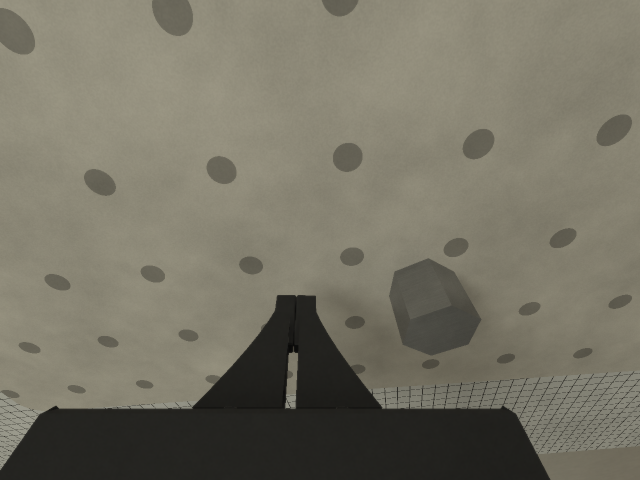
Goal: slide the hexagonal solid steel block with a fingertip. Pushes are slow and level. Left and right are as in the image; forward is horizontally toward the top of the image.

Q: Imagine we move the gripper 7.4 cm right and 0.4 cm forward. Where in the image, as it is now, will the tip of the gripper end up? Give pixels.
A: [441, 291]

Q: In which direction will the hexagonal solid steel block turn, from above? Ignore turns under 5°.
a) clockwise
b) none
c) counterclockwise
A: a
